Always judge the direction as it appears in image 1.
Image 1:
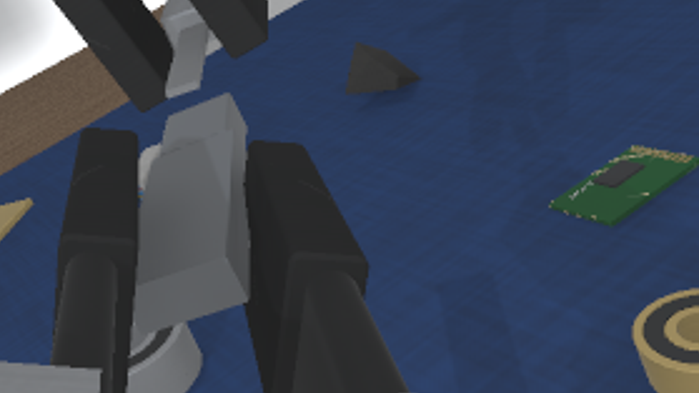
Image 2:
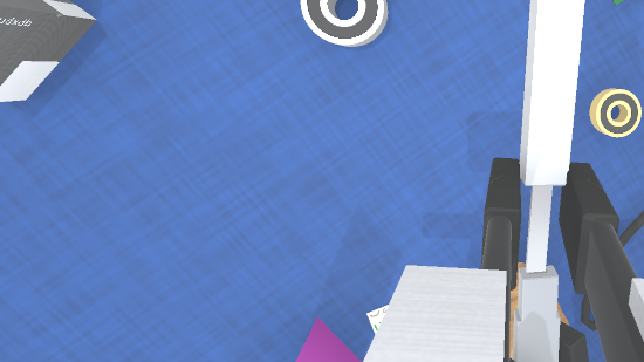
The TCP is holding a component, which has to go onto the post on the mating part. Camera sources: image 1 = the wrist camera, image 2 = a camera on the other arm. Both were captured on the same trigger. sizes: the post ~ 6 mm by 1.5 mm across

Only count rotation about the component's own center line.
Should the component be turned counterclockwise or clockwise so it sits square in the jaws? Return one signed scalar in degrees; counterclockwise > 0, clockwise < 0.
-31
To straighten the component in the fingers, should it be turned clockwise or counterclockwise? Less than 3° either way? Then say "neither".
clockwise
